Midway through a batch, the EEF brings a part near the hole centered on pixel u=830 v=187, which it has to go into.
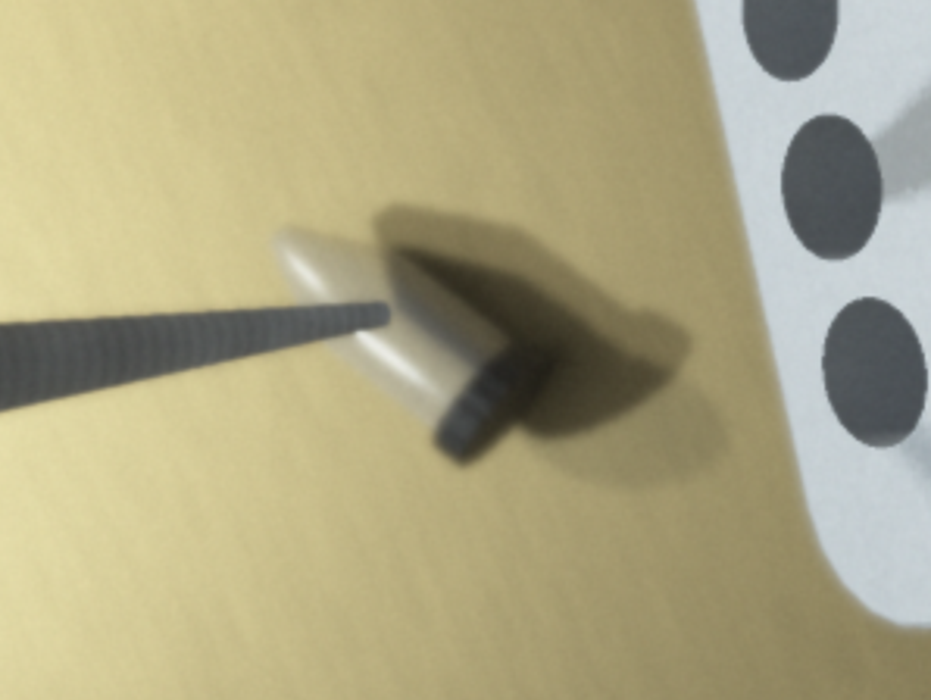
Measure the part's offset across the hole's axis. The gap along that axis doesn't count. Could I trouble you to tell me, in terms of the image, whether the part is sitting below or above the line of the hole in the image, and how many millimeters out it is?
Below, 3 mm
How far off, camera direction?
9 mm too far from the camera.
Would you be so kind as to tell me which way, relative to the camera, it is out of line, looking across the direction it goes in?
Away from the camera
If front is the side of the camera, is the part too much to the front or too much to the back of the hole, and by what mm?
Too much to the back, 9 mm.
